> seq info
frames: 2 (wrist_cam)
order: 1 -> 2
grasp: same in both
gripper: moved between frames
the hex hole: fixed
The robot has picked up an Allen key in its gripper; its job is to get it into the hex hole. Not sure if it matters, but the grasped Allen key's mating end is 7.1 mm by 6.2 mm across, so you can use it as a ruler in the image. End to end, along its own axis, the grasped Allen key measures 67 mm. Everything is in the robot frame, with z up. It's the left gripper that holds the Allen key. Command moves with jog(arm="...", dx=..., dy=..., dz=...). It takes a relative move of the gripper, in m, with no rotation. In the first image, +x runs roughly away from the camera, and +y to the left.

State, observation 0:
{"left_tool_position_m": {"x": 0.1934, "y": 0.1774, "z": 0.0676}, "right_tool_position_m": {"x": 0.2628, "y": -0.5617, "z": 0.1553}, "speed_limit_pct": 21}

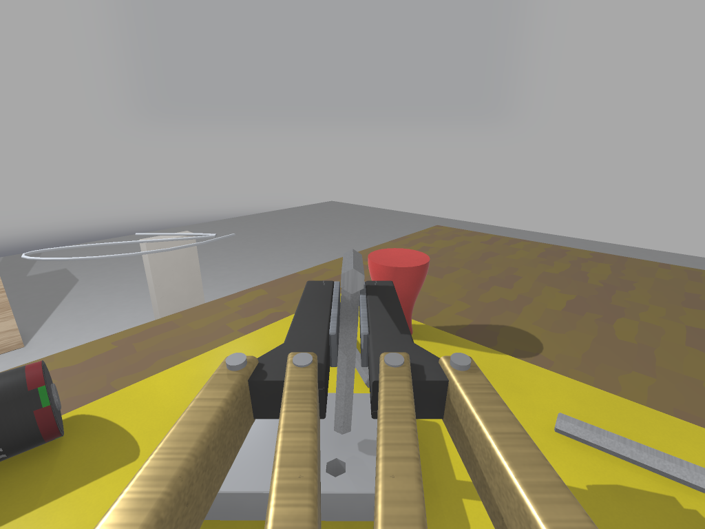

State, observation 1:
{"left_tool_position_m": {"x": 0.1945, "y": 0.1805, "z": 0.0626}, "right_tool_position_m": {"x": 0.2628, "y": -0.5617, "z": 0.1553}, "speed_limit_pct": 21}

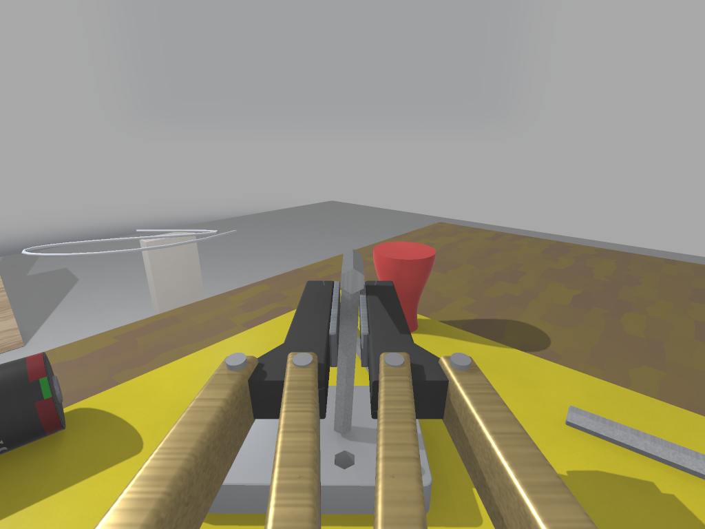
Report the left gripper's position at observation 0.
{"x": 0.1934, "y": 0.1774, "z": 0.0676}
